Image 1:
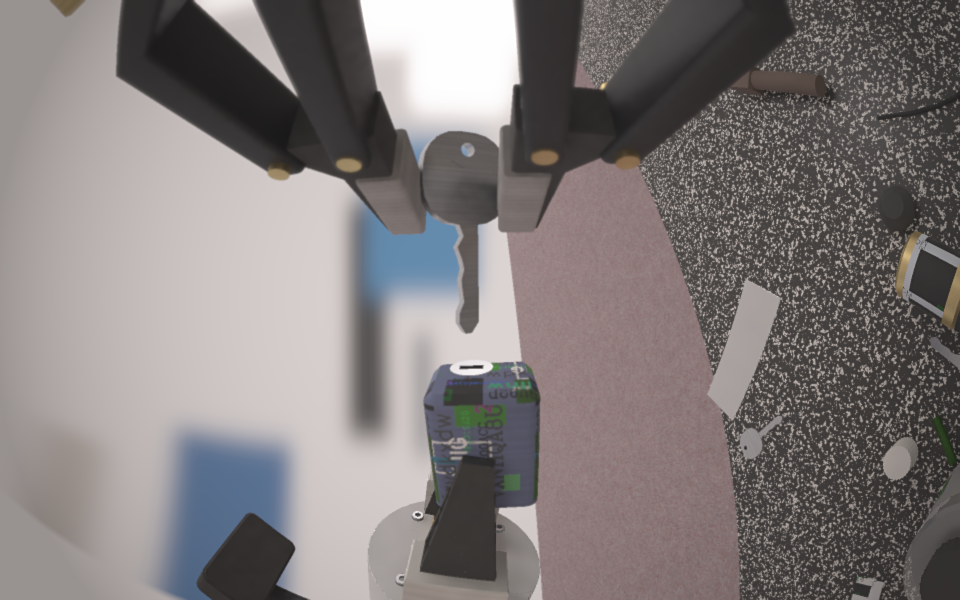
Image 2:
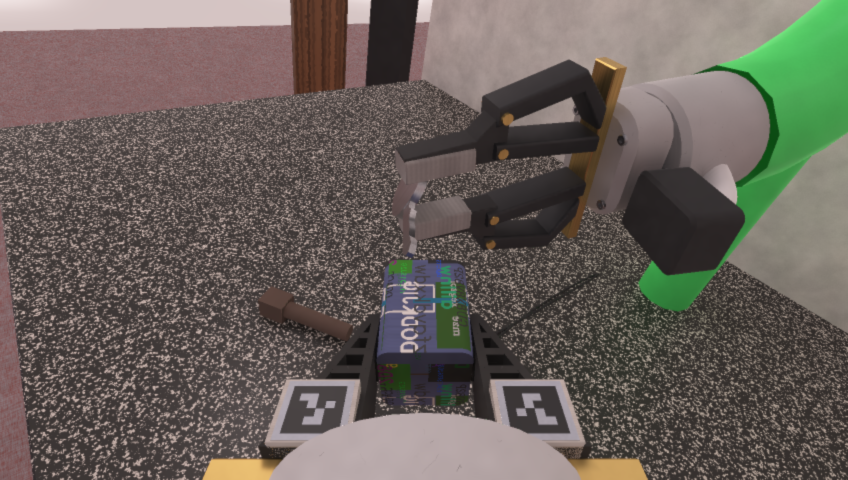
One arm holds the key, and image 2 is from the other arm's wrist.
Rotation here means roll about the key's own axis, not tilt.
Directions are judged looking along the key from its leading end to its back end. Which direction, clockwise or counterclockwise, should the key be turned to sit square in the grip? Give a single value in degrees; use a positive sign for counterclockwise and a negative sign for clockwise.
31
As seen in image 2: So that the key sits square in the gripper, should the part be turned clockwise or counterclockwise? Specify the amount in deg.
counterclockwise, 31°
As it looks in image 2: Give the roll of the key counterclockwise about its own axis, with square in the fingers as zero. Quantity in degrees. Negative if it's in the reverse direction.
-31
